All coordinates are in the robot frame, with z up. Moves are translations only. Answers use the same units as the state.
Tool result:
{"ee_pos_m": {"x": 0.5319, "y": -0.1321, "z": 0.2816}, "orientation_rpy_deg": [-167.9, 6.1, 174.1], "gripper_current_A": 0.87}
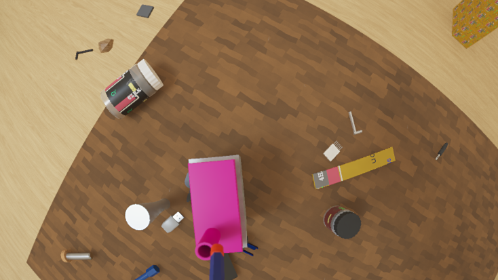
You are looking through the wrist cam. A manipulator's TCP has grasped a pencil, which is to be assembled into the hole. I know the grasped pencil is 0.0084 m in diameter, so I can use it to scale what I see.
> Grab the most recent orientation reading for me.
[-167.9, 6.1, 174.1]
